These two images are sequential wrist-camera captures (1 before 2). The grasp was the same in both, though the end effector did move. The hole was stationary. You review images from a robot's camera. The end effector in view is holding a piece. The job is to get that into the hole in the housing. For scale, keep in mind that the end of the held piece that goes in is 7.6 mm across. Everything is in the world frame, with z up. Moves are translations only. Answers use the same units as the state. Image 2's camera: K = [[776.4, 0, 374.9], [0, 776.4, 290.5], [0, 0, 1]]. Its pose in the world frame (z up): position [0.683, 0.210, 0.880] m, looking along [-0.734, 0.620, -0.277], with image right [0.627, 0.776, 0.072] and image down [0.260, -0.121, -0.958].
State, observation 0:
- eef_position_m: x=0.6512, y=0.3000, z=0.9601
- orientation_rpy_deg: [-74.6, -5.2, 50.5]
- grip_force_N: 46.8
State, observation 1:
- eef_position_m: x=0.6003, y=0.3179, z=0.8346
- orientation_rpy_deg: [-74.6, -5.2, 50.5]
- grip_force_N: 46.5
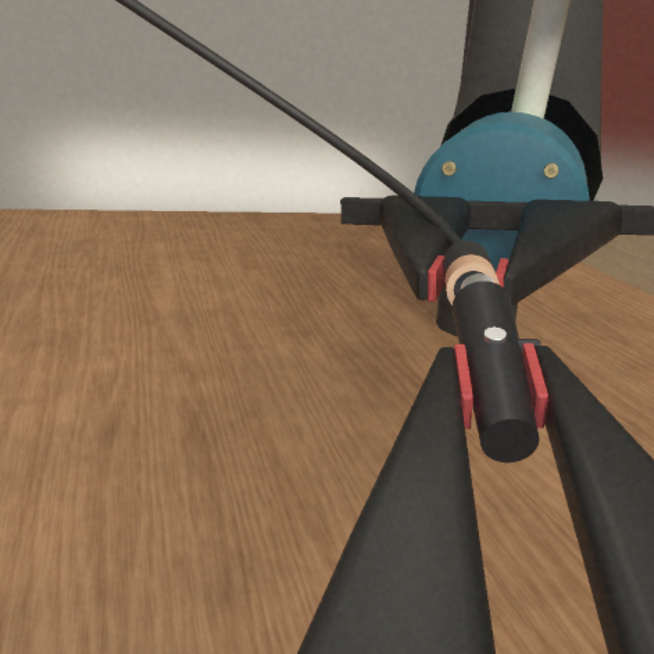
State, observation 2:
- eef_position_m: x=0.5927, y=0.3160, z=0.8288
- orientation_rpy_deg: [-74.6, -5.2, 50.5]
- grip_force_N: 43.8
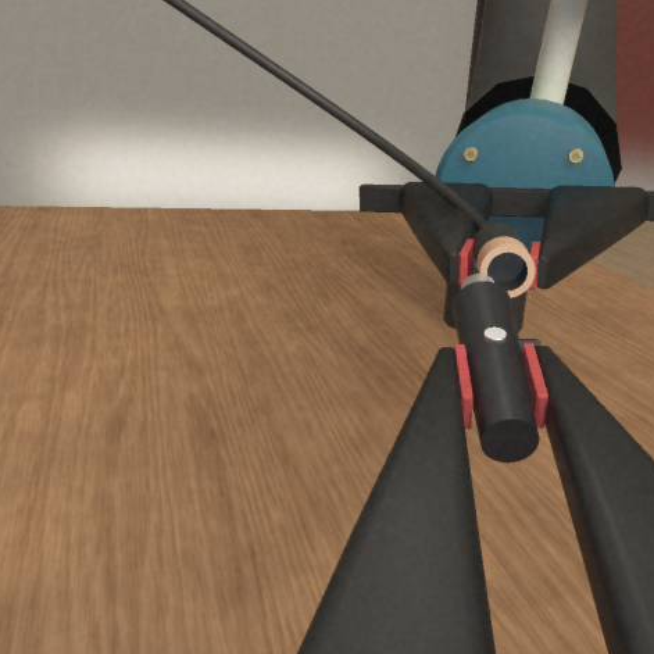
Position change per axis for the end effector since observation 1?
x=-0.0076, y=-0.0019, z=-0.0058
